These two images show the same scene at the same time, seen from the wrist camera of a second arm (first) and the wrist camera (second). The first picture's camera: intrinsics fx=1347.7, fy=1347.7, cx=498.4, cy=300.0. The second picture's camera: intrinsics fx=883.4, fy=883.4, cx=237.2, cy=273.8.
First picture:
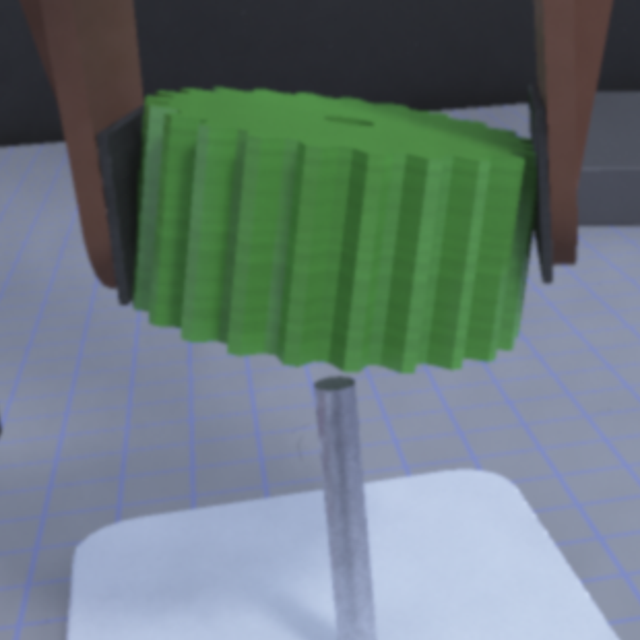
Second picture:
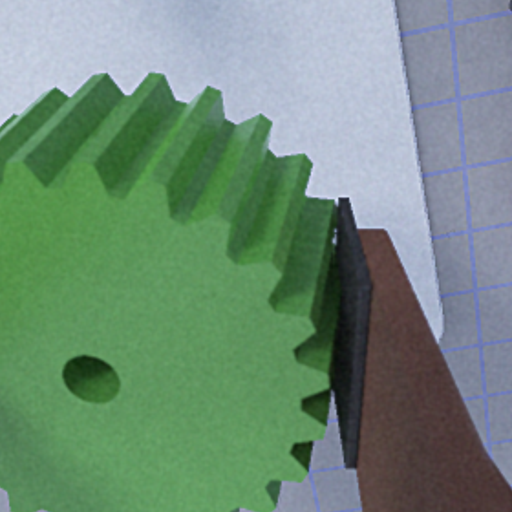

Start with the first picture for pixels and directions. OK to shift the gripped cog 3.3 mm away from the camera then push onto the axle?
Not yet. Tilt the gripped cog's back end 11° left, pivoting on its leading end. Then make that move, and guide it straight on.
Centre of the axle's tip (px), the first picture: (334, 383)
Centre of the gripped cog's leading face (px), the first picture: (328, 311)
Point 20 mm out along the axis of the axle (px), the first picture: (320, 227)
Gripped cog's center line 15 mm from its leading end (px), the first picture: (342, 189)
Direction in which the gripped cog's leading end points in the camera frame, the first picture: [-0.14, 0.96, 0.24]
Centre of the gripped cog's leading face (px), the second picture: (154, 260)
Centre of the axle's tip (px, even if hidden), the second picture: (165, 244)
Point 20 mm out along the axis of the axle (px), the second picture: (153, 327)
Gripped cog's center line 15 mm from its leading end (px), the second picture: (116, 332)
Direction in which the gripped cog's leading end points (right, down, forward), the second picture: [0.19, -0.51, 0.84]
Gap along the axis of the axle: 10.4 mm
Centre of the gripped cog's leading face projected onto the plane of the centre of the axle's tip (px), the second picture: (161, 222)
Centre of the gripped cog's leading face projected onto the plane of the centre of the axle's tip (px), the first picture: (335, 392)
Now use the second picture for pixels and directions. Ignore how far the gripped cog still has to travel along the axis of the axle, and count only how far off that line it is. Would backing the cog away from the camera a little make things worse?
No
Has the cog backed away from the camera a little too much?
No
